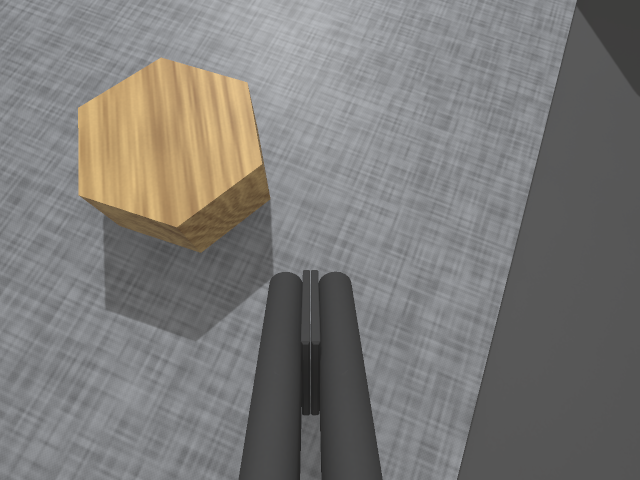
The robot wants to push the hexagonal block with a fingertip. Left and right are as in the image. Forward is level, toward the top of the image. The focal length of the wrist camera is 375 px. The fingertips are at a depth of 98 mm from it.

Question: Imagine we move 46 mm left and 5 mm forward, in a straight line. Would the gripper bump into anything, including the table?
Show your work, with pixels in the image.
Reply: Path of the gripper's tip: (310, 304) to (134, 284)
Height above the table: 13 mm to 13 mm
Nothing is in the way.
Answer: No.
